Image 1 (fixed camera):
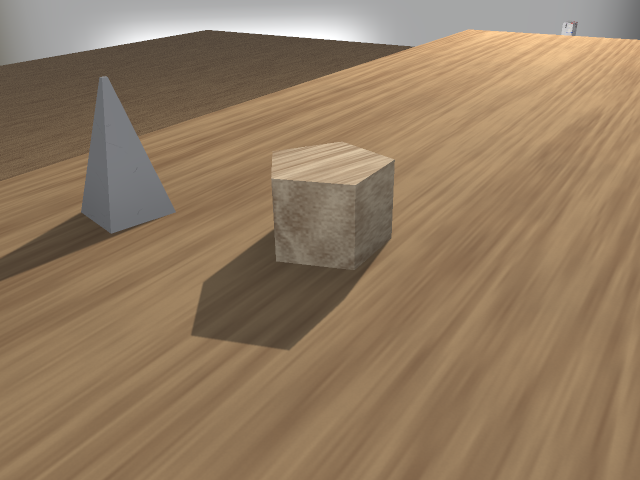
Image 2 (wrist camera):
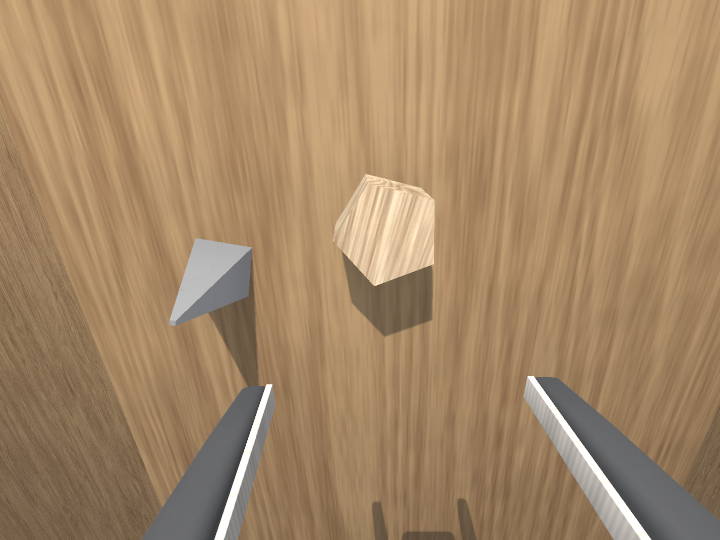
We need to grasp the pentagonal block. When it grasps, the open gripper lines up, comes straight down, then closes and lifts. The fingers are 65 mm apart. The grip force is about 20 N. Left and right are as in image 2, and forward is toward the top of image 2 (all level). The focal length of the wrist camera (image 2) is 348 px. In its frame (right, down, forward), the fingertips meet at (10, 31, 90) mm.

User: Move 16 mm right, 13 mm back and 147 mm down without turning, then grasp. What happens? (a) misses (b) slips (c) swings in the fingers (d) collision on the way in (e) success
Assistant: e

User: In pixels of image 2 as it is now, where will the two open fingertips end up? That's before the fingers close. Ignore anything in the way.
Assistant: (346, 251) and (444, 249)

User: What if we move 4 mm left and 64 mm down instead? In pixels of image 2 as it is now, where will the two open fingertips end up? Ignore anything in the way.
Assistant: (297, 287) and (448, 282)

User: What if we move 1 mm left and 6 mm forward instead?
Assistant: (266, 376) and (523, 368)

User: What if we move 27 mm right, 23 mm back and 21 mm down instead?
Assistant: (372, 401) and (561, 395)
